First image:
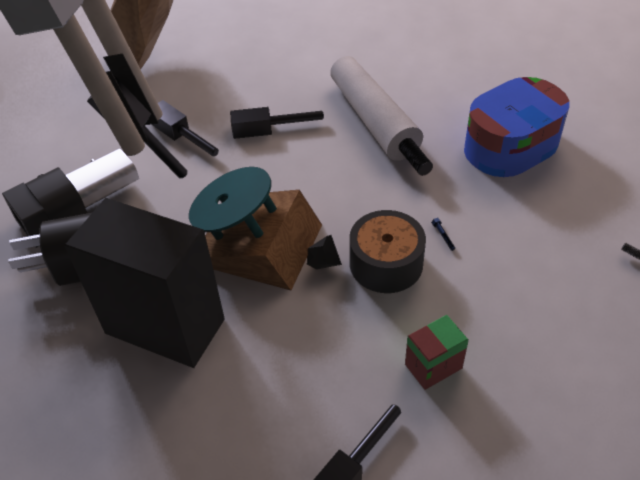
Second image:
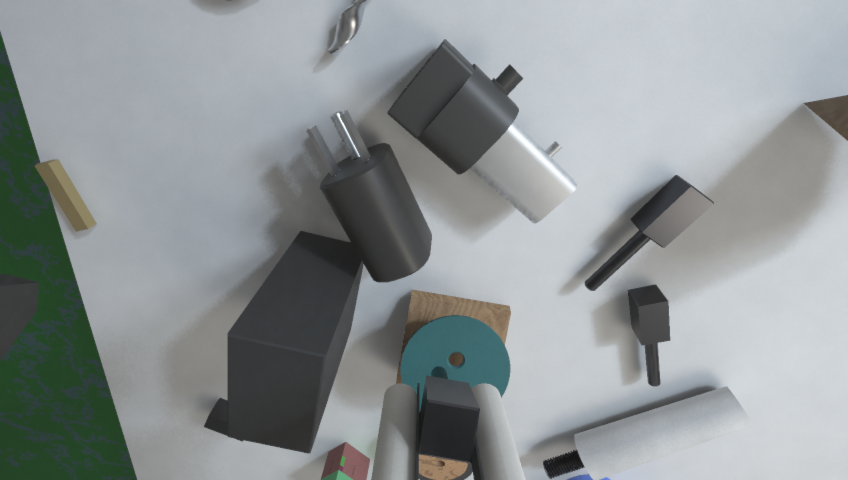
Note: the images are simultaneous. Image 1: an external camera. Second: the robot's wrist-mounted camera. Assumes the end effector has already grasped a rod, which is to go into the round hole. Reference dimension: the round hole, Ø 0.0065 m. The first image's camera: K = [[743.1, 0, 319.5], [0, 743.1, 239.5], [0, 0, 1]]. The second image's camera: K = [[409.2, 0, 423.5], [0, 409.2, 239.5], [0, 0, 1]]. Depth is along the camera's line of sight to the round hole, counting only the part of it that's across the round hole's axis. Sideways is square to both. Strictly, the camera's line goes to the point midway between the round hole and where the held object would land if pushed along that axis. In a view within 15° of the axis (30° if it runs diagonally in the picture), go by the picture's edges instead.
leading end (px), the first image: [184, 175]
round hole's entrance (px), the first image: [221, 198]
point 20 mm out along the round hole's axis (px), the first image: [202, 169]
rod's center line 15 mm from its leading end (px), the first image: [163, 154]
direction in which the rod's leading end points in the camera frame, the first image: [0.57, 0.65, 0.51]
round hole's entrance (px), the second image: [455, 360]
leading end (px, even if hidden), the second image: [438, 373]
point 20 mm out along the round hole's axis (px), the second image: [460, 381]
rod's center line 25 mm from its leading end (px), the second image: [442, 392]
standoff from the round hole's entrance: 24.6 mm
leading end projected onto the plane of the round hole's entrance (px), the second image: [436, 348]
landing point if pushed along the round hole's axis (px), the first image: [209, 211]
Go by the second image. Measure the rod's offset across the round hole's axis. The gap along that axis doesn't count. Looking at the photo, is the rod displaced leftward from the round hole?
Yes
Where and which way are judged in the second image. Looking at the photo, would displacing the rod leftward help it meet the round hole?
No
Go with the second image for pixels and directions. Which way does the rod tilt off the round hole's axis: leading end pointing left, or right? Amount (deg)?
left, 2°
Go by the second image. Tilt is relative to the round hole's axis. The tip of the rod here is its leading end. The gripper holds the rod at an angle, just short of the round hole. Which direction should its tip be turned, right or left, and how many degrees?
Right, 2 degrees
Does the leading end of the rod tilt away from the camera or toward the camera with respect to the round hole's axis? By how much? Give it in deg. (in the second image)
away, 11°
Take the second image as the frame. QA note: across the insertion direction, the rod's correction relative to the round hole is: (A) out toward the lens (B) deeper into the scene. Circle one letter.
B
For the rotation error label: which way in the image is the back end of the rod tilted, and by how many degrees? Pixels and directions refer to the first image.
Left, 9°
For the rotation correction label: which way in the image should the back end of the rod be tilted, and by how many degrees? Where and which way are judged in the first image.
Right, 9°
